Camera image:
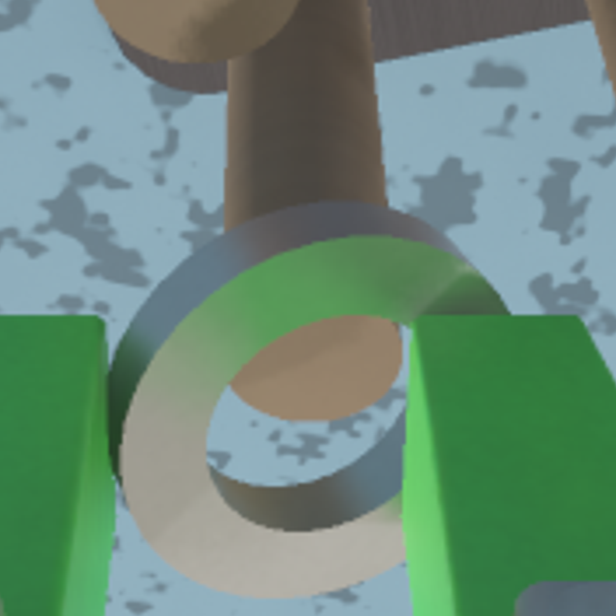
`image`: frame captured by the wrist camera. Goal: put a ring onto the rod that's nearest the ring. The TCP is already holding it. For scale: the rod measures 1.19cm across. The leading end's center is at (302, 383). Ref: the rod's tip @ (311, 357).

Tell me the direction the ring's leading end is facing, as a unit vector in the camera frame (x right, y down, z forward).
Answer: [-0.32, -0.45, 0.84]
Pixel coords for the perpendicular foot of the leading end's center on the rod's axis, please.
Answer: (315, 475)
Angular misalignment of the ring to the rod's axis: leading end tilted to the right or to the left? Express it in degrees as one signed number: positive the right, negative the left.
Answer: -19
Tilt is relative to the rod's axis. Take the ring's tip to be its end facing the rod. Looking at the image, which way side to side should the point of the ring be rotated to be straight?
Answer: Right
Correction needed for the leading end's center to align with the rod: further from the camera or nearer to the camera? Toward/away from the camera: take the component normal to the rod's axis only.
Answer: Further
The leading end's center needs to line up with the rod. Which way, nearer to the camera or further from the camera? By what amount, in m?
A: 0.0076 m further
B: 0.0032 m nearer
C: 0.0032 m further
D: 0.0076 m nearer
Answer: A
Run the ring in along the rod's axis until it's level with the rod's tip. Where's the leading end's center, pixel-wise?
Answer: (298, 268)
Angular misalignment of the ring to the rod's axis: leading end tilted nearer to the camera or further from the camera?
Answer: Further
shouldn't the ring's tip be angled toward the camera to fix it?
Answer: yes
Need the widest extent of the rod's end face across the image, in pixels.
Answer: 183
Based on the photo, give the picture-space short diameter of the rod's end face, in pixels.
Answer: 134
